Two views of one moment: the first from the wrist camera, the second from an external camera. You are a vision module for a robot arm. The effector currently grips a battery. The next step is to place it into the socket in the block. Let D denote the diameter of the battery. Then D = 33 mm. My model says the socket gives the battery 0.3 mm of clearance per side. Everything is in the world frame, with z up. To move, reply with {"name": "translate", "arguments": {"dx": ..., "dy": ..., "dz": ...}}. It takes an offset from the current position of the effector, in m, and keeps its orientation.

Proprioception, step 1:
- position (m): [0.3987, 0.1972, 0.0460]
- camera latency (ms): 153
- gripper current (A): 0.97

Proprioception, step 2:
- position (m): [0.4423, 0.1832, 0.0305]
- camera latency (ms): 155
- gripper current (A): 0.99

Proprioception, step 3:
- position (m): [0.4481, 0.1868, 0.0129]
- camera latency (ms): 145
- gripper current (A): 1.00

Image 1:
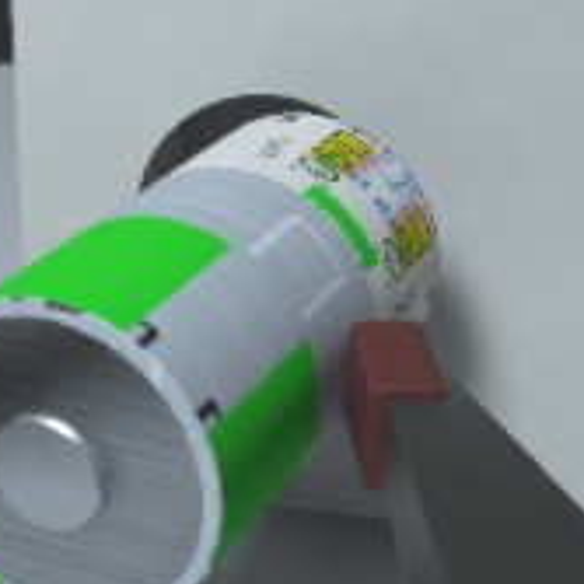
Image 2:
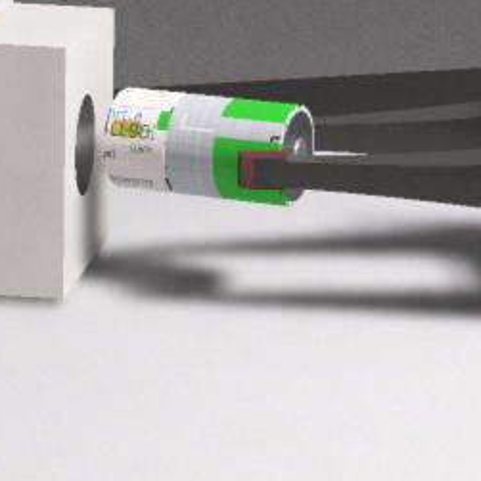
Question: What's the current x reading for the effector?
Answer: 0.4481
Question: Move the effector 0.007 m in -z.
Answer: {"name": "translate", "arguments": {"dx": 0.0000, "dy": 0.0000, "dz": -0.0070}}
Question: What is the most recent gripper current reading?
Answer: 1.00 A
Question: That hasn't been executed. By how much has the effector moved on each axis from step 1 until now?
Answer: [0.0494, -0.0104, -0.0331]
